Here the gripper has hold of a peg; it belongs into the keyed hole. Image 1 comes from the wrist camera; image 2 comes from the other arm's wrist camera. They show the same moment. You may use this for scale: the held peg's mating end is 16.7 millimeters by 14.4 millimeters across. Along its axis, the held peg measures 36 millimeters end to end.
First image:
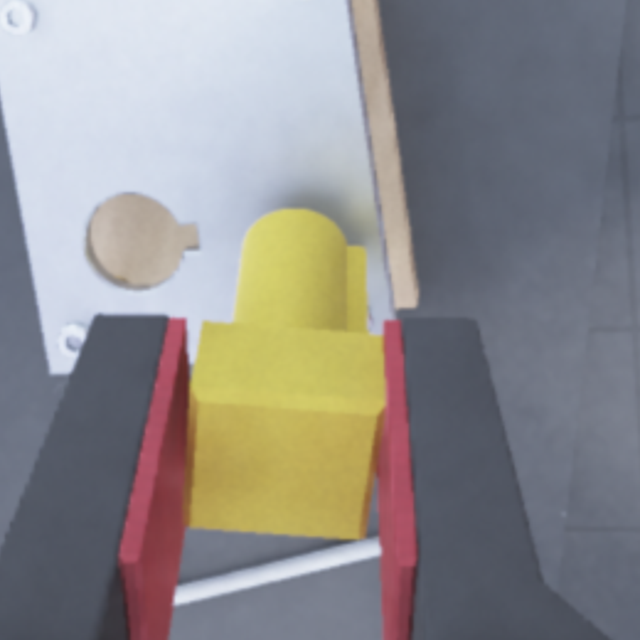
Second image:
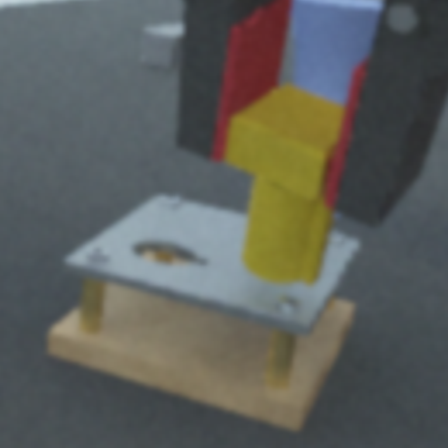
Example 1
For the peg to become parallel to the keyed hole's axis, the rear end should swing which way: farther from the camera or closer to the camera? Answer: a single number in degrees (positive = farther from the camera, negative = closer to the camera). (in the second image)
18

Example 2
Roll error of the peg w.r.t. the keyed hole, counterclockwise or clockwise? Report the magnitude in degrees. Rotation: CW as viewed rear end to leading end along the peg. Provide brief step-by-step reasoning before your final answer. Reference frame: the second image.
Across its leading end, its midline runs from (241, 244) to (310, 280)
Matched to the keyed hole, that would run from (237, 249) to (314, 274)
So it's rolled about 15° clockwise
Answer: 15° clockwise

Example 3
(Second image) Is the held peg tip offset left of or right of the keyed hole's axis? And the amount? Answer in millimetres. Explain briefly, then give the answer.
Leading end at (275, 261), keyed hole at (165, 252)
Gap along the axis ≈ 4.5 mm
Pushed straight in, it lands at (272, 281)
Its miss has a component of 110.0 px right
Scale that way ≈ 4.7 px/mm
Offset = 110.0 / 4.7 = 23.4 mm
Answer: 23.4 mm right

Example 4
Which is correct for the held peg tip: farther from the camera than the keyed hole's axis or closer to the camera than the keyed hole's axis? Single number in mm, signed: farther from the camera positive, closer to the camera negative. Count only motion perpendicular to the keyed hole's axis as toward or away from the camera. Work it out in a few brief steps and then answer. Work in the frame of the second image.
The second image: leading end at (275, 261), keyed hole at (165, 252)
The first image: leading end at (294, 252), keyed hole at (132, 243)
Let g be the gap along the axis, d the offset away from the second image's camera, and s the offset to the right in the second image
s ≈ 23.4 mm
In the second image it looks 1.3 mm out along the axis: 0.94 g + 0.34 d - 0.02 s = 1.3
In the first image it looks 17.3 mm across the axis (right is positive): -0.89 d + 0.46 s = 17.3
Solving: g = 4.5 mm, d = -7.3 mm
Answer: -7.3

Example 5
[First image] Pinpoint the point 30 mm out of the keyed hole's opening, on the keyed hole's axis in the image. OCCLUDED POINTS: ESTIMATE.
(46, 341)

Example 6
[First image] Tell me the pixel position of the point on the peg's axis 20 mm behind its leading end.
(288, 360)

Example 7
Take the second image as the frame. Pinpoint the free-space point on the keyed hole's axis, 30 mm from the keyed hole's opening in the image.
(181, 121)

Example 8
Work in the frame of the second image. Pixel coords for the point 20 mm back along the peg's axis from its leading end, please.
(290, 183)

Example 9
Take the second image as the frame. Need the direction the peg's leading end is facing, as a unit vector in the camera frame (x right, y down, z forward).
[-0.03, 0.86, 0.50]

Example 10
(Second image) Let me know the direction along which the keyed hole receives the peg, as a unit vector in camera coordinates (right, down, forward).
[-0.09, 0.97, 0.21]

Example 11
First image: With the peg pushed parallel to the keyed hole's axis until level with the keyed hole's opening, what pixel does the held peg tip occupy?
(300, 240)

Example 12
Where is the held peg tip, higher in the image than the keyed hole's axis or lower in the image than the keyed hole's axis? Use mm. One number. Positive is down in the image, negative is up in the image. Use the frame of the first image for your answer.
-1.9

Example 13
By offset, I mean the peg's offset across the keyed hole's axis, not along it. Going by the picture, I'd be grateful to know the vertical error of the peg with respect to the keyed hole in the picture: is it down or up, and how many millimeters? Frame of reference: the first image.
Up, 1.9 mm

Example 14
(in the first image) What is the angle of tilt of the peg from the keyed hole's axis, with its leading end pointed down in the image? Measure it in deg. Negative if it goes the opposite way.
-16

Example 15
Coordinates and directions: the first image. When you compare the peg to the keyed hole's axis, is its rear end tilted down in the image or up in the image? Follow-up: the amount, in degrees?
16° down
